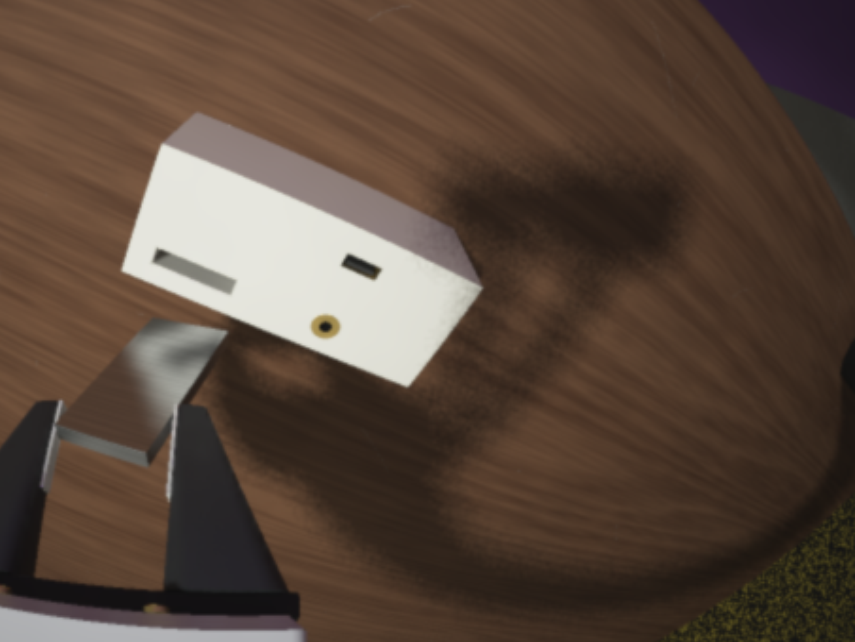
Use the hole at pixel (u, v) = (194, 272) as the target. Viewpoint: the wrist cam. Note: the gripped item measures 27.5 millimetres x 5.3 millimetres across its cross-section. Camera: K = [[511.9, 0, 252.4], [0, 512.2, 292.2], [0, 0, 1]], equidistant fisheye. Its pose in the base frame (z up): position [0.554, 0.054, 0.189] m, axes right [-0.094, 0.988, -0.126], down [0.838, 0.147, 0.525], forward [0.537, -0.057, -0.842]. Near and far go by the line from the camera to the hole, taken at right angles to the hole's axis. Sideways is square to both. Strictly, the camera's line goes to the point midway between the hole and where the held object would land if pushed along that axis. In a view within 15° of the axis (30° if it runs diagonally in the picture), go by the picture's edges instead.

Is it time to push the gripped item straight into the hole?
No. Tilt the gripped item's tail end 11° right, pivoting on its leading end. Roll it 22° clockwise, as seen from its tail end. Move the gripped item 6 mm left and 17 mm closer to the camera. Then push it straight in.
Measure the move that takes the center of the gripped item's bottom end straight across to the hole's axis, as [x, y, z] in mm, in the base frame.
[-18.2, -0.9, 0.0]
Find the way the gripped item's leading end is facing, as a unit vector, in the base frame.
[0.06, 0.18, -0.98]
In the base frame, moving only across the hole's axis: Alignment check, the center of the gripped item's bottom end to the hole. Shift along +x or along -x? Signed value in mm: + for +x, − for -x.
-18
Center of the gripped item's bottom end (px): (189,330)
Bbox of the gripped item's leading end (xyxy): [153, 316, 228, 344]
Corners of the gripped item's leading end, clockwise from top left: (153,316), (228,331), (228,344), (154,329)
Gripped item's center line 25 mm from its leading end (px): (157,371)
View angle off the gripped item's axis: 40°
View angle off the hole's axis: 33°
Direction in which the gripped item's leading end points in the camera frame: [0.30, -0.44, 0.85]
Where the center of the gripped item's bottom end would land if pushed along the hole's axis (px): (194,317)
